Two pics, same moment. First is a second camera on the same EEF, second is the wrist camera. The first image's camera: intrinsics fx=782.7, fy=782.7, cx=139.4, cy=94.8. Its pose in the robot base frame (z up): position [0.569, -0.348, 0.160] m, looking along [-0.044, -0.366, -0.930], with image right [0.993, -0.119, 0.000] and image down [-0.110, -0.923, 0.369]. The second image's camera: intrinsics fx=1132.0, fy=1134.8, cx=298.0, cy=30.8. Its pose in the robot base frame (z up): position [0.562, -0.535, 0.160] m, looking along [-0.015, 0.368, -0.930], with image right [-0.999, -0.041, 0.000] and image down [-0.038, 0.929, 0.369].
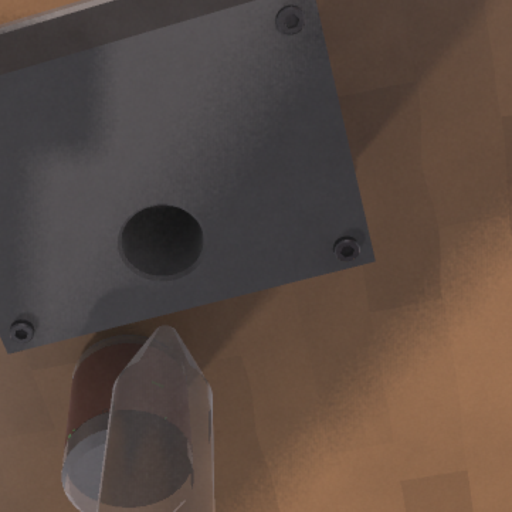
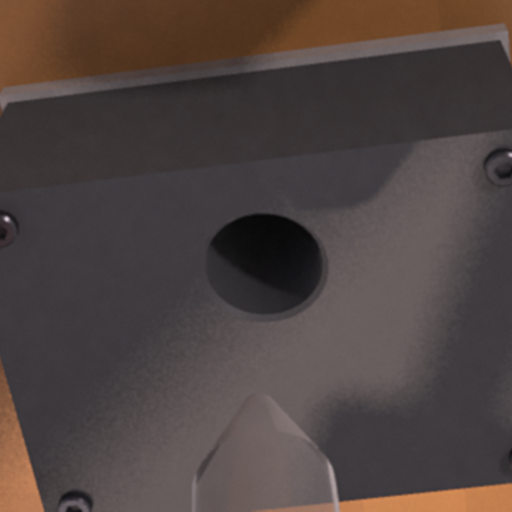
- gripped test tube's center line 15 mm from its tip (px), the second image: [264, 492]
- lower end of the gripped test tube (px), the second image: [258, 406]
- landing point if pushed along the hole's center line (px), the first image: [161, 242]
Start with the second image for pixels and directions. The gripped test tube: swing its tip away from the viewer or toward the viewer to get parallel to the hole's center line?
toward
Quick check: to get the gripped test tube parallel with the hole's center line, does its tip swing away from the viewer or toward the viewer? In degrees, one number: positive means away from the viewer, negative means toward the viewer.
-3
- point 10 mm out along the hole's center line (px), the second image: [261, 307]
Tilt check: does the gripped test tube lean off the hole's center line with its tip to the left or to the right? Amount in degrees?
left, 4°
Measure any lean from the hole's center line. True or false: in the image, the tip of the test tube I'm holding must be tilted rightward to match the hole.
True
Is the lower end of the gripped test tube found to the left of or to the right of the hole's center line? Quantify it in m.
0.000 m
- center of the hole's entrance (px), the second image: [263, 268]
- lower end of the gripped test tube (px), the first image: [165, 334]
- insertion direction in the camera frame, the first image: [0.00, -0.37, 0.93]
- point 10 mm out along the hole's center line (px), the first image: [163, 270]
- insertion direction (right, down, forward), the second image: [0.00, -0.37, 0.93]
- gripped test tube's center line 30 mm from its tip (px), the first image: [157, 478]
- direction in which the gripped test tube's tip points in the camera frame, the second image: [-0.08, -0.33, 0.94]
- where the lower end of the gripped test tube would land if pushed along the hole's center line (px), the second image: [265, 269]
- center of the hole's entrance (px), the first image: [162, 243]
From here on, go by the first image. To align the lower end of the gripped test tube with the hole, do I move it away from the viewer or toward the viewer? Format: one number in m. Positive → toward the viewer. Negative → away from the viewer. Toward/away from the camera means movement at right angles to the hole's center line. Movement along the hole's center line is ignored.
0.000
